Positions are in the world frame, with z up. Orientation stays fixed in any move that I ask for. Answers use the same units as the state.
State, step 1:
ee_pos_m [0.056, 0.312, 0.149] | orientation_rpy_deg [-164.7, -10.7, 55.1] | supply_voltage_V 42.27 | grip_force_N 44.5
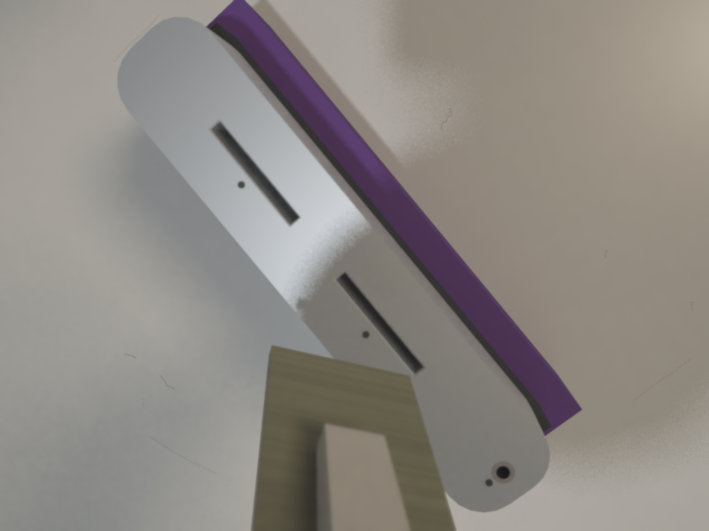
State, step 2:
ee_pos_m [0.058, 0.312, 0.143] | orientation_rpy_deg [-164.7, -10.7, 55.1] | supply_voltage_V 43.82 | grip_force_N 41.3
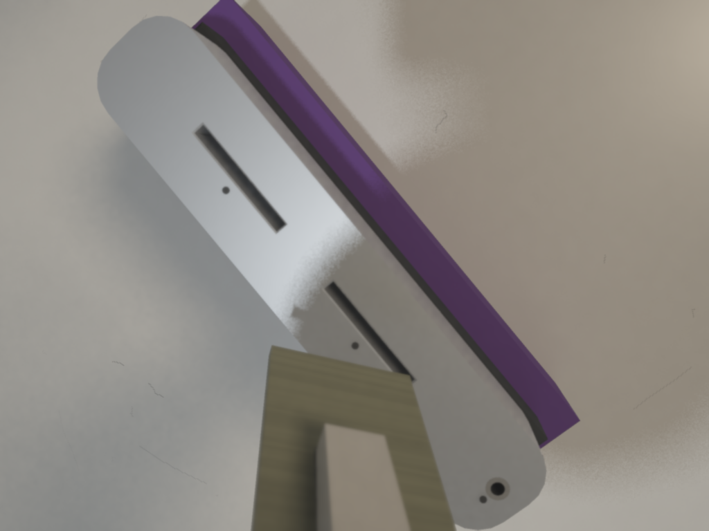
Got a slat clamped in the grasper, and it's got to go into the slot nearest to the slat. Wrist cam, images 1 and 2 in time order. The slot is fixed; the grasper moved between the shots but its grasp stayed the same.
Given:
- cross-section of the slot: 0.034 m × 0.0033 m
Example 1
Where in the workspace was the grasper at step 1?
[0.056, 0.312, 0.149]
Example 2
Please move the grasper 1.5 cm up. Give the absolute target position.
[0.058, 0.312, 0.158]
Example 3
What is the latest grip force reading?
41.3 N
